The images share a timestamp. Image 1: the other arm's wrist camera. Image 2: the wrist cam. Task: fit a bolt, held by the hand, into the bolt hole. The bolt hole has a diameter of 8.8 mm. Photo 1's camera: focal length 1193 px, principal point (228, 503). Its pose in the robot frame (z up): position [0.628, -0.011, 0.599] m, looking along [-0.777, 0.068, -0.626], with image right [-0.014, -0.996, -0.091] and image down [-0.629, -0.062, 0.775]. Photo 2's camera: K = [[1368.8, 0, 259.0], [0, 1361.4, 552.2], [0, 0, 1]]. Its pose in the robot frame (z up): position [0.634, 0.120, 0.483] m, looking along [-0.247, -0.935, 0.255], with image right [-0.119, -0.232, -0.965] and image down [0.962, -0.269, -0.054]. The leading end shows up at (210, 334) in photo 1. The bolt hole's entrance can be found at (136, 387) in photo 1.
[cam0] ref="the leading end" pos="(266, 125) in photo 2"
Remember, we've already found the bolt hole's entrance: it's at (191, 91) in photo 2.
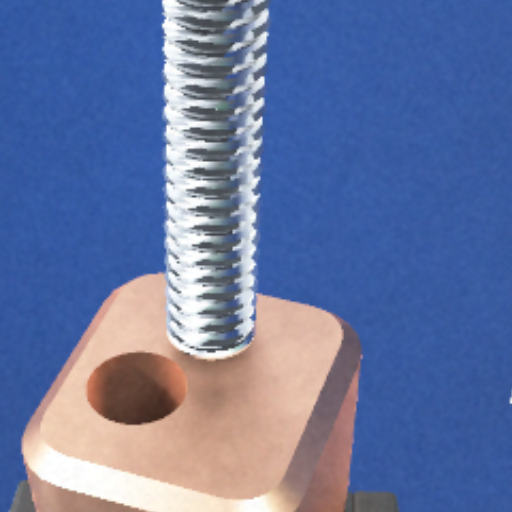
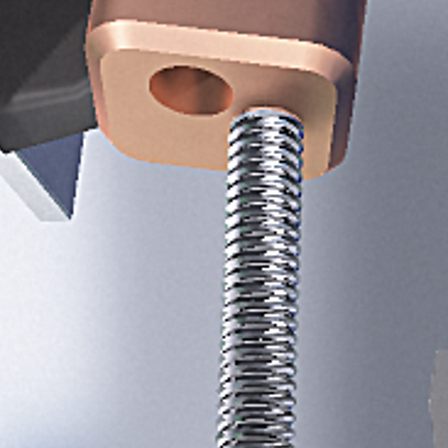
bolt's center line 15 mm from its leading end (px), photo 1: (213, 185)
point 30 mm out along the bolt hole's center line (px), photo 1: (103, 70)
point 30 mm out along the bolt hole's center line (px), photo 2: (148, 363)
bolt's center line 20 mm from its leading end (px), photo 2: (260, 302)
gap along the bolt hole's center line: 0.4 mm
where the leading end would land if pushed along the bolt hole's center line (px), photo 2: (267, 121)
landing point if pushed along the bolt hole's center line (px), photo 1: (210, 337)
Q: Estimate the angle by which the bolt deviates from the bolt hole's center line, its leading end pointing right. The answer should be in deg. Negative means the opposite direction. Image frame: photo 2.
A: -5
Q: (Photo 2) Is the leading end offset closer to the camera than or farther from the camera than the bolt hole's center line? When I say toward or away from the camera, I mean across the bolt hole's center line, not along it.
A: farther
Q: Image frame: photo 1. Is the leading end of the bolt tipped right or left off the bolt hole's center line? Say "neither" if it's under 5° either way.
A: neither
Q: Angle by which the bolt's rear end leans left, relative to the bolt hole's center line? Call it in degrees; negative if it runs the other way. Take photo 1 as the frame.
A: -3
